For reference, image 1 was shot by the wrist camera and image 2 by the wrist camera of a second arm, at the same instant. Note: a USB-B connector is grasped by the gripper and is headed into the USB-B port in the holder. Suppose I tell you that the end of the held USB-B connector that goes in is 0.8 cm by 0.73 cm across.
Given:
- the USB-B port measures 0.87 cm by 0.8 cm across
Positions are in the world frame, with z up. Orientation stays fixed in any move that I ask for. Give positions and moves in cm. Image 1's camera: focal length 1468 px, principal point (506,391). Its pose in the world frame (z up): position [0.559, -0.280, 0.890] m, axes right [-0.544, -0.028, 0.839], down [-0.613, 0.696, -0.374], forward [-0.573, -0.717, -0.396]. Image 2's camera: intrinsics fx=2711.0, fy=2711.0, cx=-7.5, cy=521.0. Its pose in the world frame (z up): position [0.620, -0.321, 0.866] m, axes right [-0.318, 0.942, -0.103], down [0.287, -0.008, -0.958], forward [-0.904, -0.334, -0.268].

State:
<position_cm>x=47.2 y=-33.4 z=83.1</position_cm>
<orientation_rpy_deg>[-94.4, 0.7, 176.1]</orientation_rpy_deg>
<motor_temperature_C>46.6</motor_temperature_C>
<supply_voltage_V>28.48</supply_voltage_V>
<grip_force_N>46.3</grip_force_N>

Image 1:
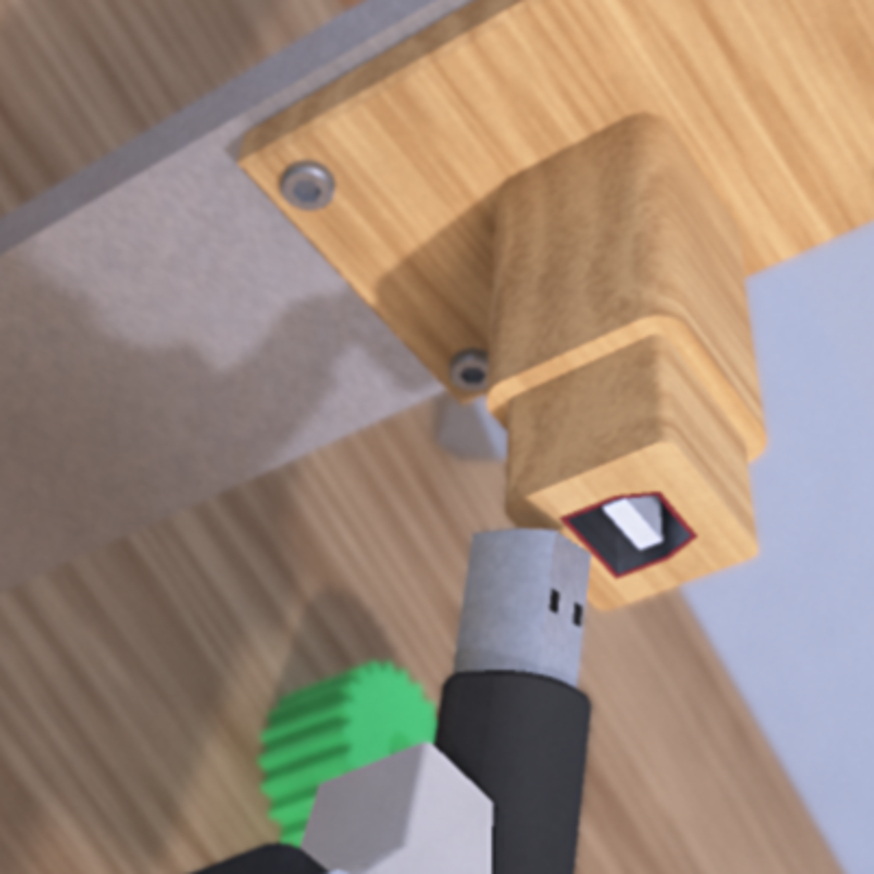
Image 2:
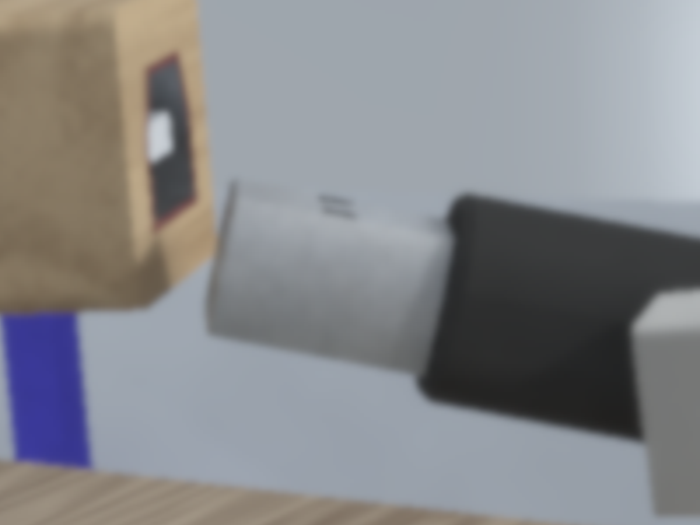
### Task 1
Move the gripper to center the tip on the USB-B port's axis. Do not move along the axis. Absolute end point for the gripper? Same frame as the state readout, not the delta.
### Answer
x=46.5 y=-33.4 z=83.6
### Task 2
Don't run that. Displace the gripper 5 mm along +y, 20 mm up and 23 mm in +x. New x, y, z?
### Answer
x=49.5 y=-32.9 z=85.1
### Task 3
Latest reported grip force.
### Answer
46.3 N
